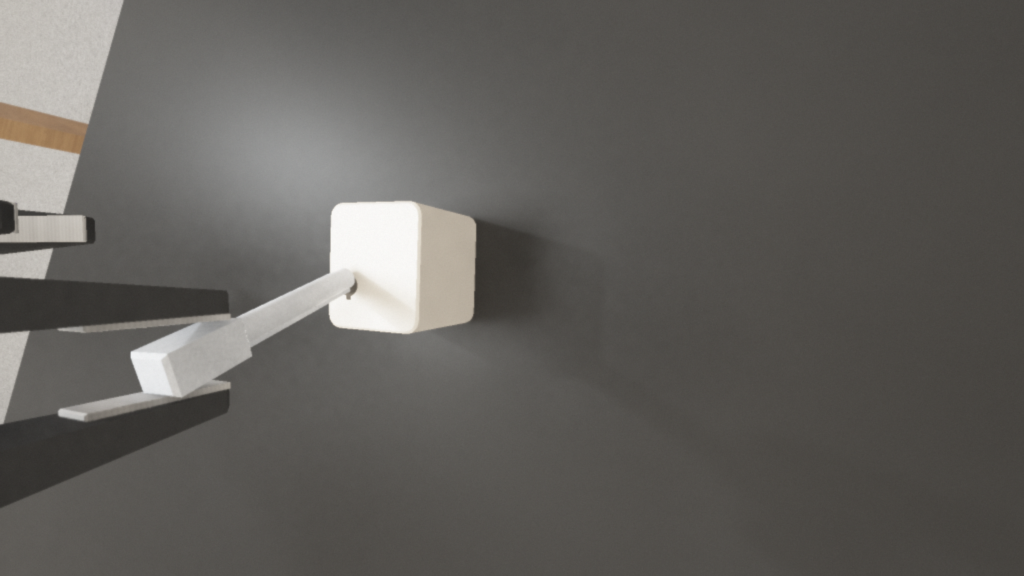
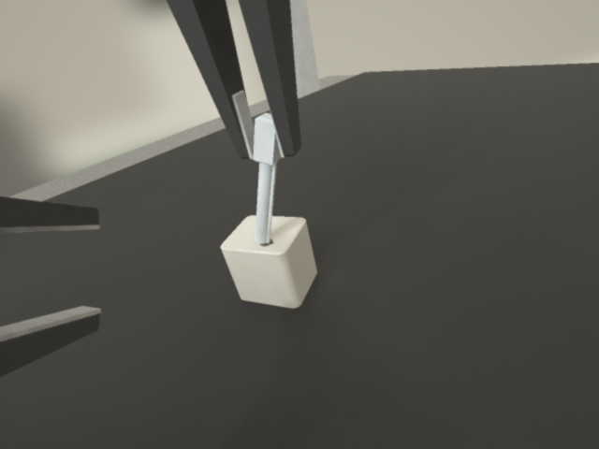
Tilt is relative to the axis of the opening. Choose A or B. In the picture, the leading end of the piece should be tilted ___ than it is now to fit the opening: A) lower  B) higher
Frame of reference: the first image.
A

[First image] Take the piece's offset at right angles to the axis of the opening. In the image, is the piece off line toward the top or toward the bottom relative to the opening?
Toward the top

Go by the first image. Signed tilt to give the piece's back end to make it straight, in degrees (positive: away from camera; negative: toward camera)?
+5°
